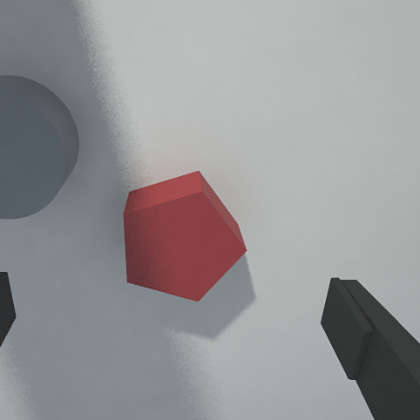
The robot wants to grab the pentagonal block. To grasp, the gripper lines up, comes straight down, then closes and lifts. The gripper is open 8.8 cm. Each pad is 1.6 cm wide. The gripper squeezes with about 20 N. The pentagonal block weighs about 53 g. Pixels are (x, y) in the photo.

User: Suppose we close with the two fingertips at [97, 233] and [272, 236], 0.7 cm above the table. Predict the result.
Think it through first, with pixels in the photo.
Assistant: Way in: clear.
The fingers overlap it by 1.9 cm from their tips.
Width at the pads: 5.4 cm
Once gripped, the pads press on it head-on.
Weight: about 53 g
Center of mass: [178, 236], 0.3 cm horizontally from the middle of where it's gripped
The pads can hold that.
Answer: It's held firmly, and lifts cleanly.
